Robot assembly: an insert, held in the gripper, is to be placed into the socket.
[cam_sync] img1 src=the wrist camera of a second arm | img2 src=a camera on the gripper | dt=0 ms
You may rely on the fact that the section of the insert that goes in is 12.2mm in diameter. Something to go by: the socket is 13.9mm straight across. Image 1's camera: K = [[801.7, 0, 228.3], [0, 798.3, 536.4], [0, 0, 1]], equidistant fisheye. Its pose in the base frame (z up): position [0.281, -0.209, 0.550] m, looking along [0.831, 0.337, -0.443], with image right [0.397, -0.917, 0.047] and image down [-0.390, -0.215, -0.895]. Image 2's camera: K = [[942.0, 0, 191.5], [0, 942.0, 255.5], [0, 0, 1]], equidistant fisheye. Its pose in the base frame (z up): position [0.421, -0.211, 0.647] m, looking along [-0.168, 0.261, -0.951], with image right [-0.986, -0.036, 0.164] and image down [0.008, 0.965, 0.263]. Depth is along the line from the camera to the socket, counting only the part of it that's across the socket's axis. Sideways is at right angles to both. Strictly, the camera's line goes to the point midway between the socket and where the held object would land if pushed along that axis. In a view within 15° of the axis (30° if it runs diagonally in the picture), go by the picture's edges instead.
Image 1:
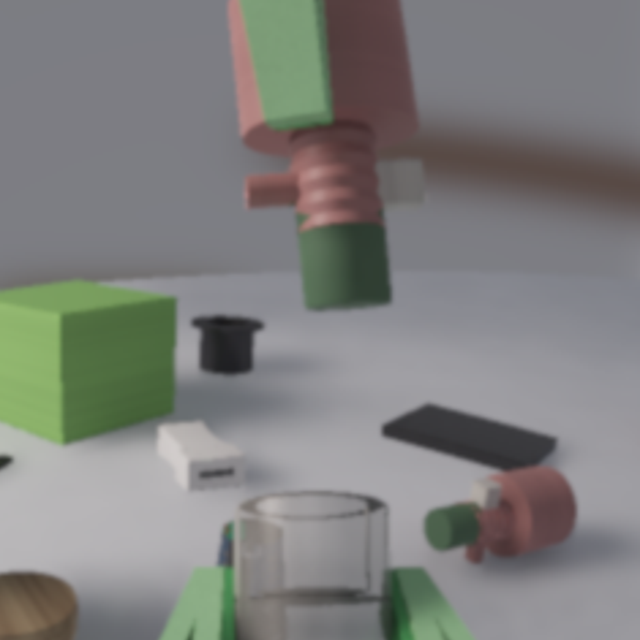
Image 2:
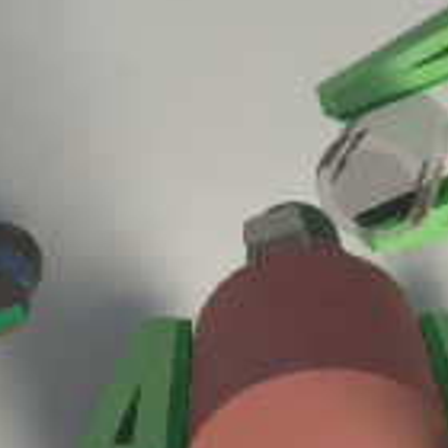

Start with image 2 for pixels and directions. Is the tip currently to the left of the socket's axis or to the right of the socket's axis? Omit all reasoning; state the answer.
left
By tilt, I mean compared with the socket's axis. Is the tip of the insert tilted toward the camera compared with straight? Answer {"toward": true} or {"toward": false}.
{"toward": false}
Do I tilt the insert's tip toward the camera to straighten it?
Yes.
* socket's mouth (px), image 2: [372, 189]
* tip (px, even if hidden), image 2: [293, 242]
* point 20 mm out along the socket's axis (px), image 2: [341, 249]
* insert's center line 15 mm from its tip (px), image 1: [338, 201]
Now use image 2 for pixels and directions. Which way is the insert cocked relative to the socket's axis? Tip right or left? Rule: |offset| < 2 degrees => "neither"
left
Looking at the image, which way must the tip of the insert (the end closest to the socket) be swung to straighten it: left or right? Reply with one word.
right
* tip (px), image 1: [348, 306]
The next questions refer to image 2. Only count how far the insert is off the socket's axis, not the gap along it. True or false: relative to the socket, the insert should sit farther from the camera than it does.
True
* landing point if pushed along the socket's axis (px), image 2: [346, 158]
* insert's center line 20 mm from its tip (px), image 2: [303, 324]
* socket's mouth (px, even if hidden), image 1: [311, 506]
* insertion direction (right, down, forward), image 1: [0.00, 0.99, -0.15]
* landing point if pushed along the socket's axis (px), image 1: [356, 510]
